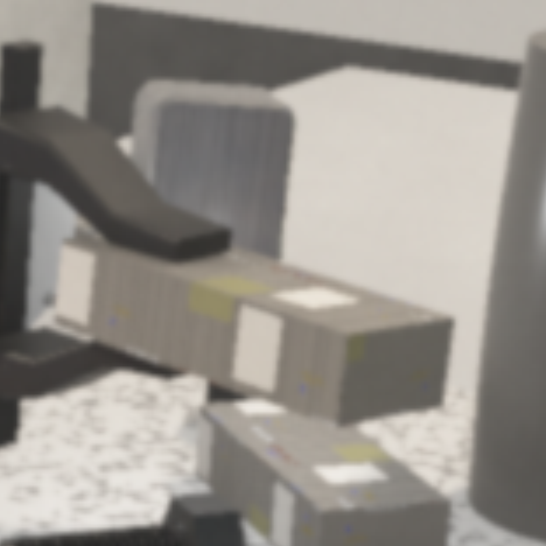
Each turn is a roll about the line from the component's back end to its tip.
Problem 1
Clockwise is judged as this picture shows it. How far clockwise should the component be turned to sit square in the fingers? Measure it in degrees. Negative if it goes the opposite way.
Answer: -3
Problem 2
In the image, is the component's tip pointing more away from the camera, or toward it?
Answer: toward
